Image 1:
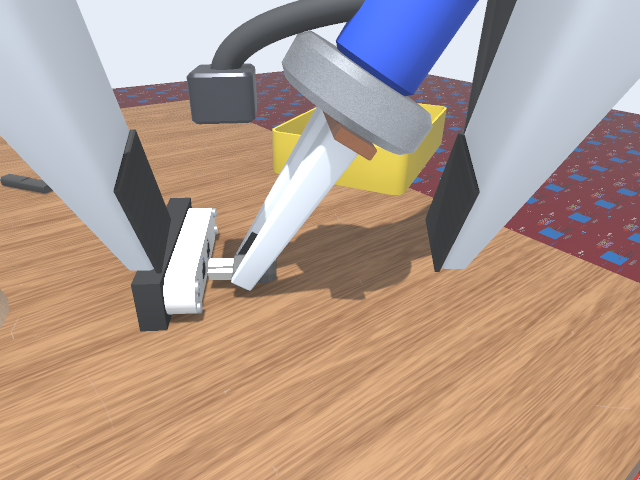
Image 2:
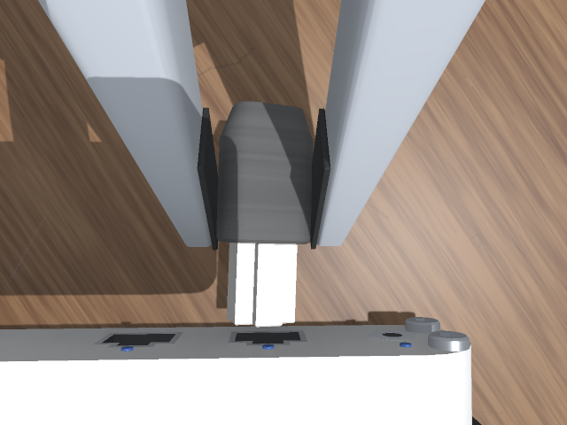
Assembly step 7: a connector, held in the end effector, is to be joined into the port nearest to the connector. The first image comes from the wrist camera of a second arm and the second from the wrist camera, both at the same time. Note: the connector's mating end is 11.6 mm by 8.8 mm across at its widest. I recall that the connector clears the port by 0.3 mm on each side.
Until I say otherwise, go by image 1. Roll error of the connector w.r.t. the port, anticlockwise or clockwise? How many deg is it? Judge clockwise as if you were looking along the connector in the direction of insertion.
17° anticlockwise
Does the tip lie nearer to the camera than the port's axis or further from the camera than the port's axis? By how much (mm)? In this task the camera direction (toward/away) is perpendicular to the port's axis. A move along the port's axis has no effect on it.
1 mm further
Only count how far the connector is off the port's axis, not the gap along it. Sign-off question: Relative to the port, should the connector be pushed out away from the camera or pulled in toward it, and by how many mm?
In toward the camera, 1 mm
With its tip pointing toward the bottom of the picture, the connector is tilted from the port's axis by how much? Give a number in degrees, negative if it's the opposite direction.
-1
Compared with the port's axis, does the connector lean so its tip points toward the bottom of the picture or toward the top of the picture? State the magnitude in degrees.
1° up
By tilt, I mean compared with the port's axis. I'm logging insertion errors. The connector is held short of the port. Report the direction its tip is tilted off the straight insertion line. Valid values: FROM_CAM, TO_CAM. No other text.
FROM_CAM
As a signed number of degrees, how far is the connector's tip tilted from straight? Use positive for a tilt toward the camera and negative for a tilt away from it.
-2°
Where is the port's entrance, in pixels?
[204, 270]
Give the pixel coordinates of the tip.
[209, 269]
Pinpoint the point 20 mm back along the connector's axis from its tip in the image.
[242, 268]
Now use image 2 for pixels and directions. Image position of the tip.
[260, 320]
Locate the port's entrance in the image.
[267, 336]
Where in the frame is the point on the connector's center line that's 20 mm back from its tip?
[263, 216]
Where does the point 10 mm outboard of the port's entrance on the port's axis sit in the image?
[267, 284]
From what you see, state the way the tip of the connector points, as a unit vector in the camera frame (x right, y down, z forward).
[-0.03, 1.00, -0.03]
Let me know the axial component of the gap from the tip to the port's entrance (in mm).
3
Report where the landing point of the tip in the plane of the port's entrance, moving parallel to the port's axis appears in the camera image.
[260, 336]
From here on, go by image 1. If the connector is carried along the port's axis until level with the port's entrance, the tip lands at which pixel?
[204, 269]
